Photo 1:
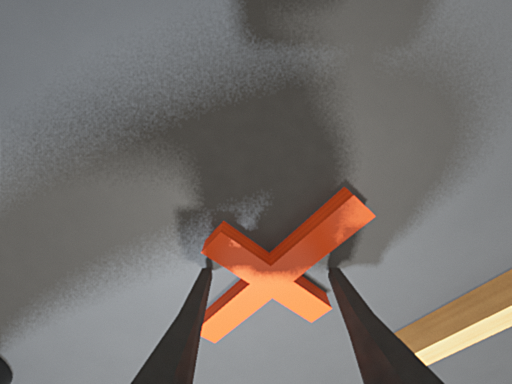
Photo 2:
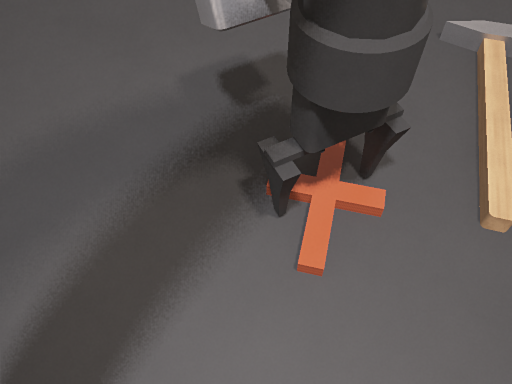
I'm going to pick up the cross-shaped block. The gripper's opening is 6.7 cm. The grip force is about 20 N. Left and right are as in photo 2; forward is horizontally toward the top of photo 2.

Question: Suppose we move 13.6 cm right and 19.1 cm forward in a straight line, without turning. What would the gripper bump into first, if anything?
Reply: The cross-shaped block
